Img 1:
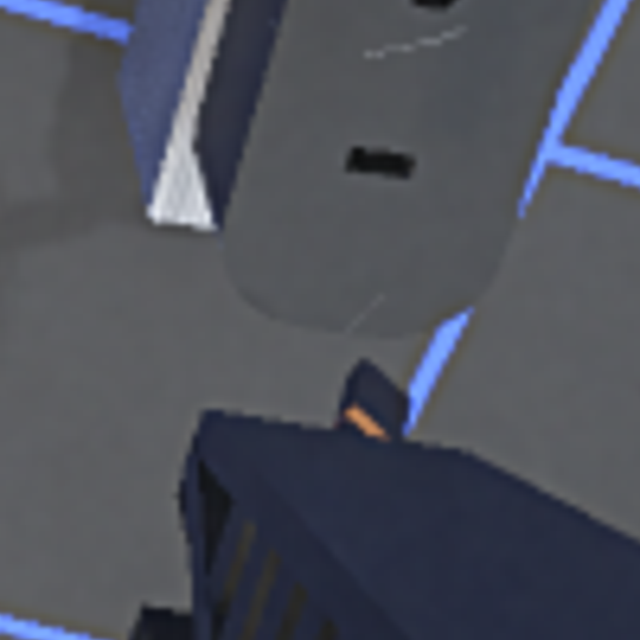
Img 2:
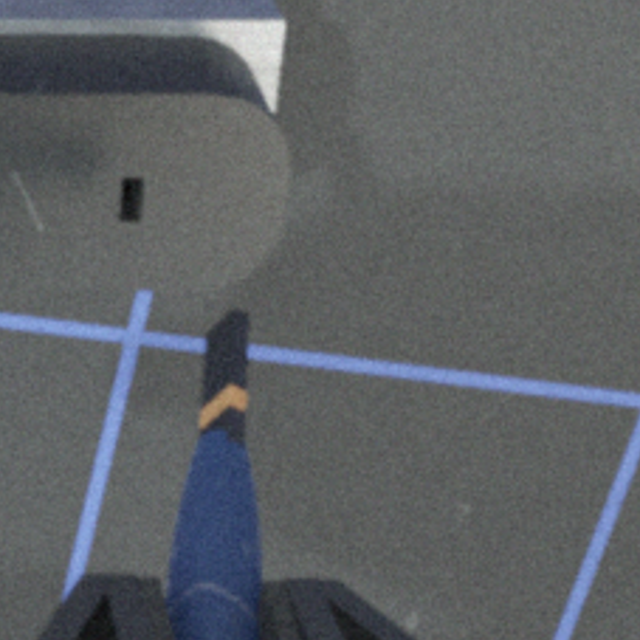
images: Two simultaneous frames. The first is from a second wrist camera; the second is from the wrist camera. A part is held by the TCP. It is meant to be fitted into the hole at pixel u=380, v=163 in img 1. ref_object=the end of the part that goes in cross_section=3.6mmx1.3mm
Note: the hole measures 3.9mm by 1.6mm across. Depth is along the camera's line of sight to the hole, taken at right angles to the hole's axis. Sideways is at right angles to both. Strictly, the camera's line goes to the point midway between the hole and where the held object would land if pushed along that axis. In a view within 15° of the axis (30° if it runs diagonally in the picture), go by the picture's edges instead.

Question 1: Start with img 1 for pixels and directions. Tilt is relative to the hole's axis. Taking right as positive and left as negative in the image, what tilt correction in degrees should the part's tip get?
-11°
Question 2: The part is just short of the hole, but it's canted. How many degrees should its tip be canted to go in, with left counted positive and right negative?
+11°
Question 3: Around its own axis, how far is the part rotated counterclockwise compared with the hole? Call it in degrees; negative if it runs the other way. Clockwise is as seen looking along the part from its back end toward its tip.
-28
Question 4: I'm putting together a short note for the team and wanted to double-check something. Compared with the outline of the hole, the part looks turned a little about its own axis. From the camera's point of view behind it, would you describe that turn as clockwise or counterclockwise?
Clockwise
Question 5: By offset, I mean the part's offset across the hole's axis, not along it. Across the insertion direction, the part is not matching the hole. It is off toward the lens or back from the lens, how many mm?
Back from the lens, 3.2 mm.
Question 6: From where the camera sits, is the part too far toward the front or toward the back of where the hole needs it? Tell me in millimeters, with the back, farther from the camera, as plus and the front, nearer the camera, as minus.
+3.2 mm
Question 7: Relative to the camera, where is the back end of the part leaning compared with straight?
Toward the camera
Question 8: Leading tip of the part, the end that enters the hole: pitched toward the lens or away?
Away
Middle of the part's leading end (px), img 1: (381, 385)
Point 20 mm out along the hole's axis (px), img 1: (451, 353)
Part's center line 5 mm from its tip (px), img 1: (373, 418)
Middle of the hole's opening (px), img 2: (131, 200)
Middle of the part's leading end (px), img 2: (227, 323)
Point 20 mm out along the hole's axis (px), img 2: (169, 324)
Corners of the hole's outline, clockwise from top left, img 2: (123, 178), (143, 178), (139, 222), (119, 221)
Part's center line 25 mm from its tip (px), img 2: (213, 609)
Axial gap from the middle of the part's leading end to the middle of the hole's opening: 16.6 mm
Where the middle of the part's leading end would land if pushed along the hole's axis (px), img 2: (191, 221)
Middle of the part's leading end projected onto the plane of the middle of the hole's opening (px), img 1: (329, 227)
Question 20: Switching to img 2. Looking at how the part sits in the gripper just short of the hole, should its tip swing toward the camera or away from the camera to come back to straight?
Its tip should swing 14° away from the camera.
